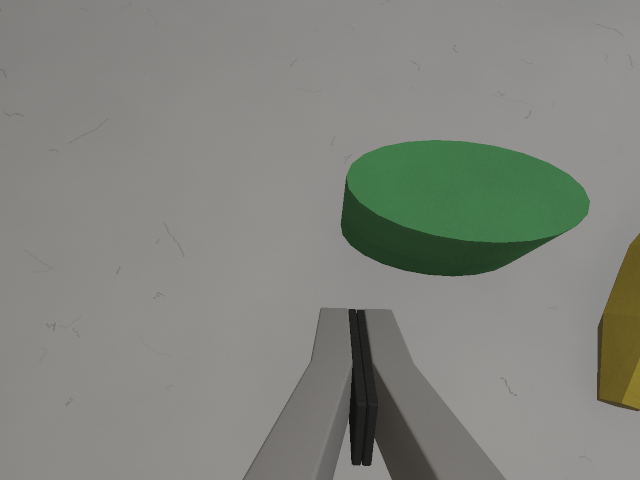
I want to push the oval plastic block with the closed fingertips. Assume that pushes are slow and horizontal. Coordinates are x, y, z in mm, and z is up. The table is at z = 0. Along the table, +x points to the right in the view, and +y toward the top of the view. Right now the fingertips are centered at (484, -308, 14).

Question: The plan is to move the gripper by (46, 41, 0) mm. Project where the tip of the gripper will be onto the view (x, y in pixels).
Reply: (469, 224)

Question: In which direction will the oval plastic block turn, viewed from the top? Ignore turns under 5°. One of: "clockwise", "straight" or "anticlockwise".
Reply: anticlockwise

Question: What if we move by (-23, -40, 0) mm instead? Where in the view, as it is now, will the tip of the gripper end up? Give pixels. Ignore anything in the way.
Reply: (282, 472)

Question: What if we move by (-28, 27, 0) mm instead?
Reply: (275, 261)
